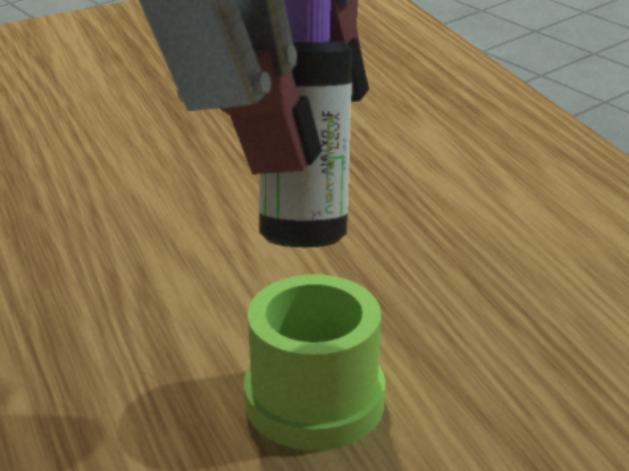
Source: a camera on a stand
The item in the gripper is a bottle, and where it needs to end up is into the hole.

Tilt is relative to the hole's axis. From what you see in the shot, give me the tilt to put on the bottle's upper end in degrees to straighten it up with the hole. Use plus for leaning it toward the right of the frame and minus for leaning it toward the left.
-2°
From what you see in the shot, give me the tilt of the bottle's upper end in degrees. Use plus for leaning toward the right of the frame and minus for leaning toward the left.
2°
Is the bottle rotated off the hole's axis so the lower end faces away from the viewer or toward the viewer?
toward
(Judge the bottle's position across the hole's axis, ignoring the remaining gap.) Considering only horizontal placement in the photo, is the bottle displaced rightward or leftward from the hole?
It's displaced leftward.
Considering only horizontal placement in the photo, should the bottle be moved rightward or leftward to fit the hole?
It should be moved rightward.
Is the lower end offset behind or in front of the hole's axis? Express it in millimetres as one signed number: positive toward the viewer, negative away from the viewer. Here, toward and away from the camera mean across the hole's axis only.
1.5
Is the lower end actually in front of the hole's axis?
yes
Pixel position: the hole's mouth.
(313, 312)
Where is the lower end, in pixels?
(302, 239)
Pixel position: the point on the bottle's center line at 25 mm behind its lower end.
(304, 142)
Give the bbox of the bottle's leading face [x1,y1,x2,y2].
[266, 231, 338, 247]
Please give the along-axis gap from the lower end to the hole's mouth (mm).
24.8
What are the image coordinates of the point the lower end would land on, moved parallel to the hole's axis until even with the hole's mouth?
(303, 315)
